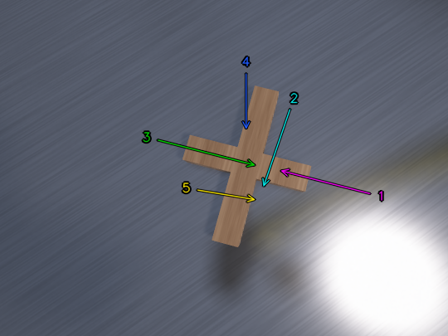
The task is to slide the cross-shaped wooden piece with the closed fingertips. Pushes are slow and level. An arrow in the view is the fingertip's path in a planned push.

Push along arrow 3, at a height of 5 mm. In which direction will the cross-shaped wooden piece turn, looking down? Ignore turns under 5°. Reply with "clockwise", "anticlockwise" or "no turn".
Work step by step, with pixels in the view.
The push goes from [157, 140] to [254, 164].
In the view, it goes mostly right.
The center of mass is at [247, 164].
The push's line passes through the center of mass.
Pushing right, through the center of mass, slides it with almost no turn.
Answer: no turn
